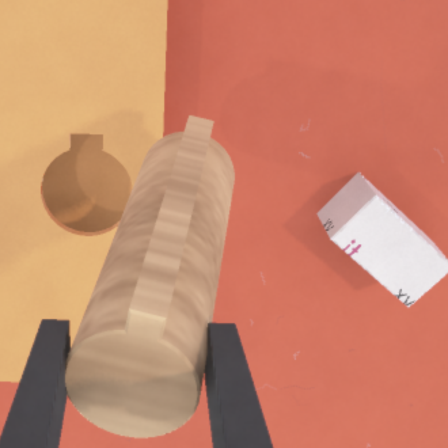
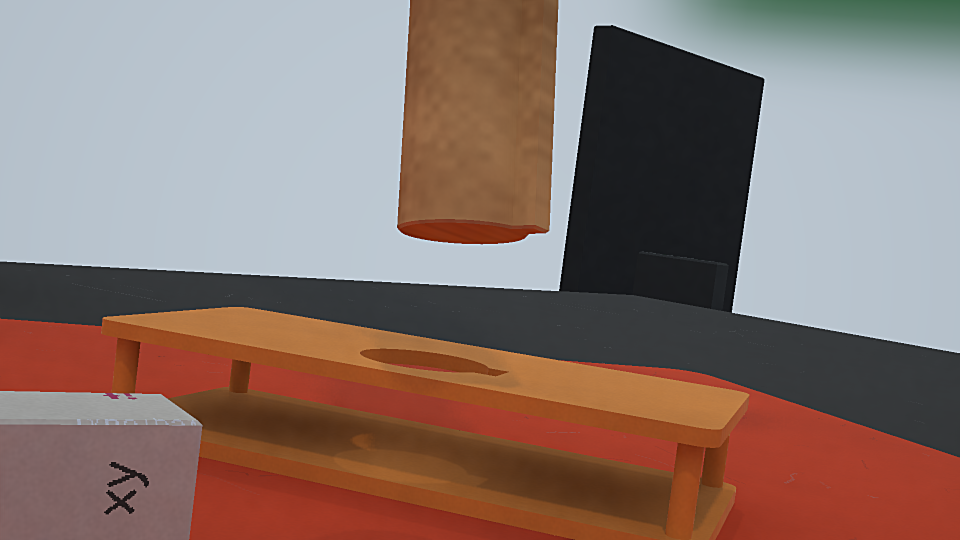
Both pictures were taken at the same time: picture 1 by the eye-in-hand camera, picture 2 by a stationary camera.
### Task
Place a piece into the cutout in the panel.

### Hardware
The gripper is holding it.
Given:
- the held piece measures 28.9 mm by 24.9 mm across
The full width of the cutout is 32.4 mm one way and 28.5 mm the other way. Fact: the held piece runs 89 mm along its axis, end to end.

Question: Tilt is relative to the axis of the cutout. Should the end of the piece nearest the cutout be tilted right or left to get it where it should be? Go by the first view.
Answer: left

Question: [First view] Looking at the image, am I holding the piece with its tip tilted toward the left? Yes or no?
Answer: No

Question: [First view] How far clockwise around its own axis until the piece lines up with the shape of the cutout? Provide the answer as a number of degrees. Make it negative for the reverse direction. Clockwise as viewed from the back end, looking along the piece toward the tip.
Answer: -10

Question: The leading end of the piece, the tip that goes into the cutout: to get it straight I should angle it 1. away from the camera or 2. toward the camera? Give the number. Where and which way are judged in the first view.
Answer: 1

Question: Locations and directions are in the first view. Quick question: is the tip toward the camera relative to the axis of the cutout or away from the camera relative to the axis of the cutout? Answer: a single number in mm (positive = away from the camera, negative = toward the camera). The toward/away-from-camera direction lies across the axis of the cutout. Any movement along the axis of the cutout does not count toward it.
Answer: -16.4

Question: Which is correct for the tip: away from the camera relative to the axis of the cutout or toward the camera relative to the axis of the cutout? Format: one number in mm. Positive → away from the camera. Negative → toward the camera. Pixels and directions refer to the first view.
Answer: -16.4
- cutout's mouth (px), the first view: x=86, y=192
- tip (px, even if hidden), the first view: x=188, y=175
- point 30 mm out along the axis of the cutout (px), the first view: x=79, y=228
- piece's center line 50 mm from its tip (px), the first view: x=161, y=273
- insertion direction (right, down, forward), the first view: [0.00, -0.48, 0.88]
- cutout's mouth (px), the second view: x=424, y=360
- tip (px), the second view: x=462, y=233
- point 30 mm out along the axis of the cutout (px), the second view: x=441, y=224
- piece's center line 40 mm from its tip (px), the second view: x=473, y=30
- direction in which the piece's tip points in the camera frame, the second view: [-0.05, 0.99, -0.13]
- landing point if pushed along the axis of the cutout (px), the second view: x=443, y=386
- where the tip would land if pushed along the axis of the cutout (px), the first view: x=183, y=145
